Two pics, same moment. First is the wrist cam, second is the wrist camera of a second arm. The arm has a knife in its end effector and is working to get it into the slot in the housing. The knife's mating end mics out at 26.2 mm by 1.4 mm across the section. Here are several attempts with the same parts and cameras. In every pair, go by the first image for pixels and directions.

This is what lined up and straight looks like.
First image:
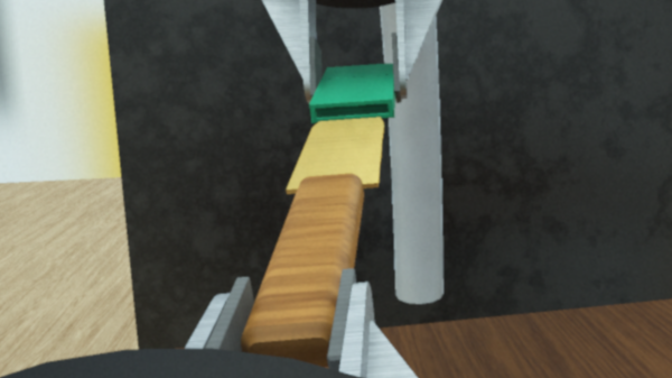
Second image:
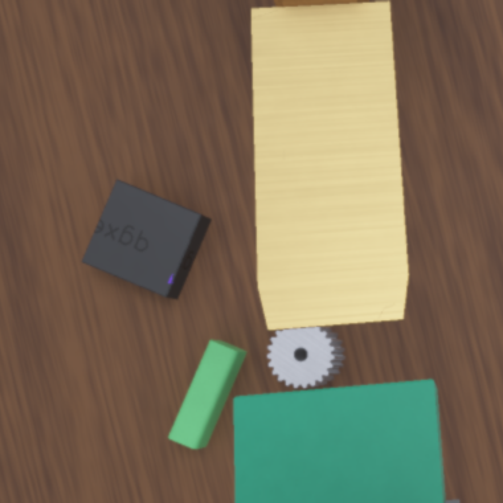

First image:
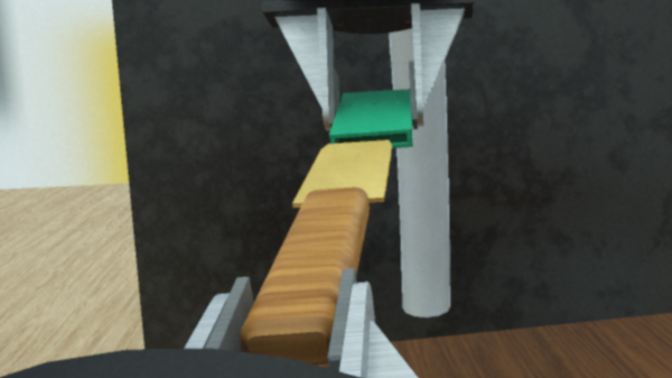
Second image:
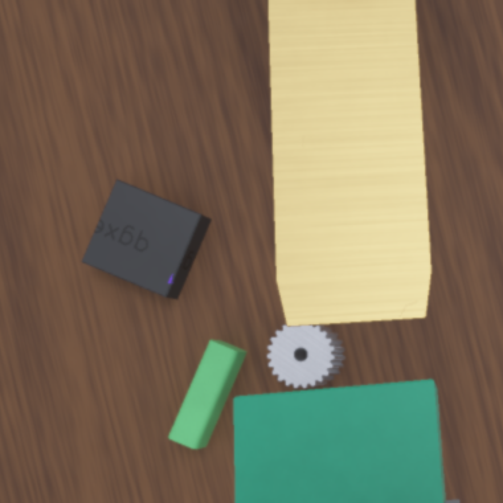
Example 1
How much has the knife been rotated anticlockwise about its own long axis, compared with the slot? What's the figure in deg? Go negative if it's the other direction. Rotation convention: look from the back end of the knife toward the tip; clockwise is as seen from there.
0.0
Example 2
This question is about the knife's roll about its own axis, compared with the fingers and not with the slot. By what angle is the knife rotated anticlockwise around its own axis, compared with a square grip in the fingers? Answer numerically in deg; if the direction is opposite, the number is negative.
0.0
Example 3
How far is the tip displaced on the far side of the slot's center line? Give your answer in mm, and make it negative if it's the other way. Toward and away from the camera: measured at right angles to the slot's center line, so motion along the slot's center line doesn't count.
-2.1
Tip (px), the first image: (358, 143)
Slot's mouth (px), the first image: (371, 140)

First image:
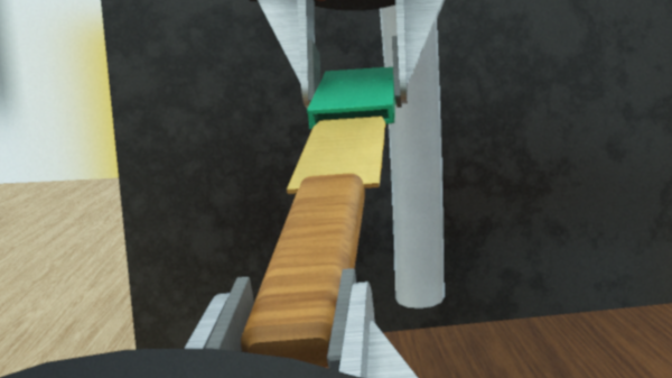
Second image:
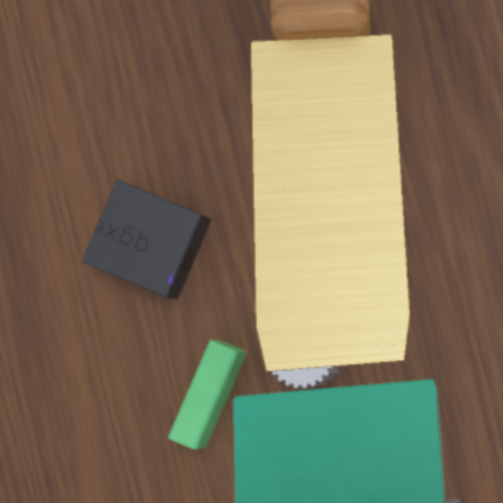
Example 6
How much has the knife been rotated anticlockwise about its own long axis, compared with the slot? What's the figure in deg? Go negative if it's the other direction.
0.0
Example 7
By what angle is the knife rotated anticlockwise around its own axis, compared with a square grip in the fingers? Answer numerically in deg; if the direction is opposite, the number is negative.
0.0
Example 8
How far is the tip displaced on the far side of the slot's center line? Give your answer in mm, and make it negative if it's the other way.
-0.3
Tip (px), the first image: (351, 119)
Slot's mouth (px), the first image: (351, 116)

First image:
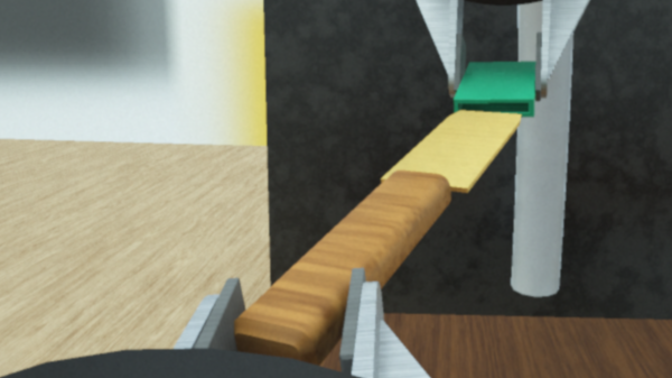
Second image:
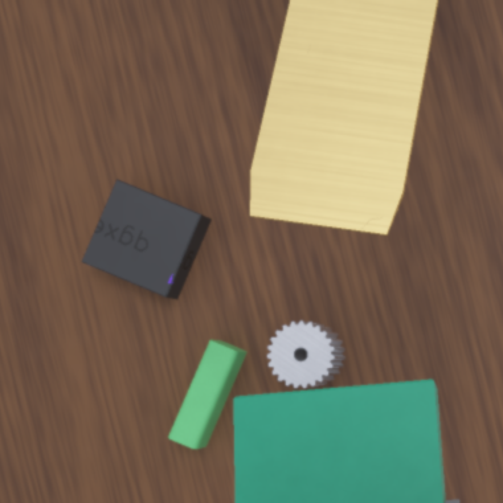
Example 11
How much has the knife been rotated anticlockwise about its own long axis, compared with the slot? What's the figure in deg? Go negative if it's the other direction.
0.0
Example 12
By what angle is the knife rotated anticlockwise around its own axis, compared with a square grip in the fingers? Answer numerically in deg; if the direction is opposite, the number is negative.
0.3
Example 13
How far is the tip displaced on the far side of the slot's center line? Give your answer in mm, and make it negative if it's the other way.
-6.9
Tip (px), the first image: (490, 113)
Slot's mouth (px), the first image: (493, 108)

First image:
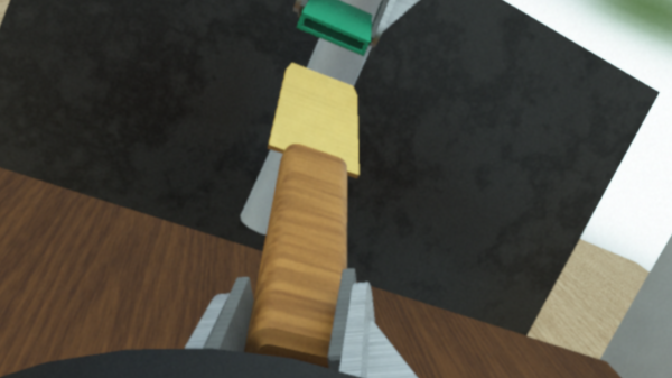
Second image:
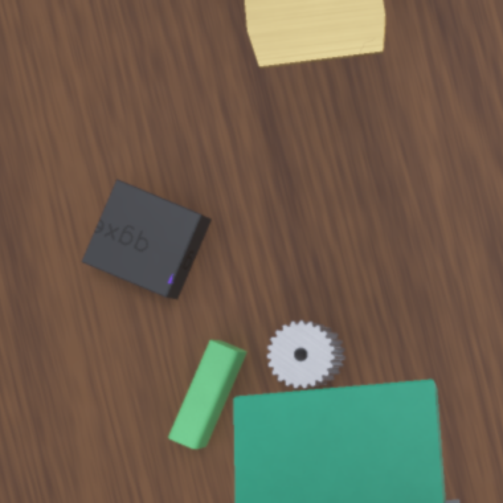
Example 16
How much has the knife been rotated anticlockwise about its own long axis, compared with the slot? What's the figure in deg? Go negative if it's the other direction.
-0.1
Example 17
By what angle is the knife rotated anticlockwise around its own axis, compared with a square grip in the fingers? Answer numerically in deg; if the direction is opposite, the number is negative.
-28.6
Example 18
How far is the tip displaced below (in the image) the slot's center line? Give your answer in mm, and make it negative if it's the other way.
0.4
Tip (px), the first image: (322, 75)
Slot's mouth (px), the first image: (333, 34)
